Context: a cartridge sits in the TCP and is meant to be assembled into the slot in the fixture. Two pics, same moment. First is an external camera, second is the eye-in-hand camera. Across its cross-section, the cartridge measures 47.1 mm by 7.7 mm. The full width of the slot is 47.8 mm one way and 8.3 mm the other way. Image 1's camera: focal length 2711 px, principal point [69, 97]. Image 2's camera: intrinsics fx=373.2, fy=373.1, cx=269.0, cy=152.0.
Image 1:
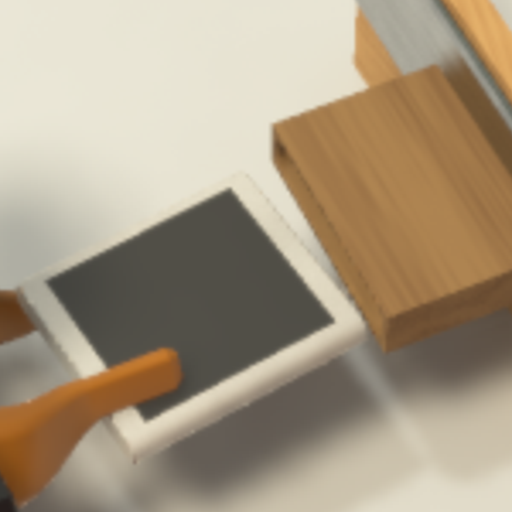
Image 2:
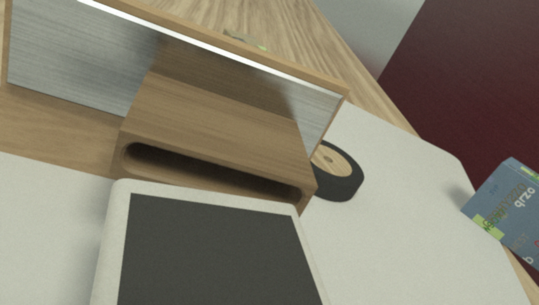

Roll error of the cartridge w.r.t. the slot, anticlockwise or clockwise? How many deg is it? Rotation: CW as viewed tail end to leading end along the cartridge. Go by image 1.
1.2° anticlockwise
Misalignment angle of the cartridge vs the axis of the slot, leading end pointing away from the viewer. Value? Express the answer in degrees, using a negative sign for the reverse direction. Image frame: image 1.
3.6
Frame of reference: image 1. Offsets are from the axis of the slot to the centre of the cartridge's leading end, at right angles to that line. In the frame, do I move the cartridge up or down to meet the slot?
up
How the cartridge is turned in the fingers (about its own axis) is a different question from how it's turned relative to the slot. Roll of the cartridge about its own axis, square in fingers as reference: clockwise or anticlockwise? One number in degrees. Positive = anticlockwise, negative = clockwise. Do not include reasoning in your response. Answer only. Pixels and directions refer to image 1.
-24.9
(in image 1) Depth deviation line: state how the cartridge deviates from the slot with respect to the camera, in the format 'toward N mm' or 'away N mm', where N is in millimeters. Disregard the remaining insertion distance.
away 3 mm
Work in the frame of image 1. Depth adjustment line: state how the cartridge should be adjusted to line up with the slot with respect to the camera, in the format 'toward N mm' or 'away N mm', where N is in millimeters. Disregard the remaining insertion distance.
toward 3 mm
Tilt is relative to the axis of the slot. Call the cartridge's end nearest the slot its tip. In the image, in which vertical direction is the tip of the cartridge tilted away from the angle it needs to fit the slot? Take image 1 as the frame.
Up
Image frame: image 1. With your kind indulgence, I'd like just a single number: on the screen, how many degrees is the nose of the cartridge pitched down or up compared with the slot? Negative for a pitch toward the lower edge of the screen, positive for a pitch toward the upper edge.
+6.4°
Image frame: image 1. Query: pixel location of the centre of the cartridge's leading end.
[303, 253]
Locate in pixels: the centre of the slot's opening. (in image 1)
[327, 236]
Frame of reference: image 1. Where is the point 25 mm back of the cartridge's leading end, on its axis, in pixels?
[197, 308]
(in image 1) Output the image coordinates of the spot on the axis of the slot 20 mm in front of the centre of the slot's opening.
[236, 270]
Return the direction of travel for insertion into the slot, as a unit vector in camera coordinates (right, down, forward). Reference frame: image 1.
[0.92, -0.33, 0.20]
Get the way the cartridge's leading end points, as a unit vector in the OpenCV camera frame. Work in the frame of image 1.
[0.87, -0.42, 0.27]
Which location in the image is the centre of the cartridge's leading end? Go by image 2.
[211, 202]
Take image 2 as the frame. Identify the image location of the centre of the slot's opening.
[218, 180]
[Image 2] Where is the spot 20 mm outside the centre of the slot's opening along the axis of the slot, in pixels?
[216, 236]
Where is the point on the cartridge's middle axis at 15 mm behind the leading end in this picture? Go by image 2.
[217, 248]
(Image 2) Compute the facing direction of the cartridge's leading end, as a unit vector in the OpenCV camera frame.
[-0.21, -0.58, 0.79]
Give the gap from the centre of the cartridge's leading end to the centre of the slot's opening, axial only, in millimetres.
5
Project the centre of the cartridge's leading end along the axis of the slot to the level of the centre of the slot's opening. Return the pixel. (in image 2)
[211, 189]
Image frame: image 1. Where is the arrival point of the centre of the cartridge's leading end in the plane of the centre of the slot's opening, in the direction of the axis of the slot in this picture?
[325, 244]
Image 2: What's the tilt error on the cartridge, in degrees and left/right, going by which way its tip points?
6.9° left
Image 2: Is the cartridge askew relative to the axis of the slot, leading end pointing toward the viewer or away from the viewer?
Toward
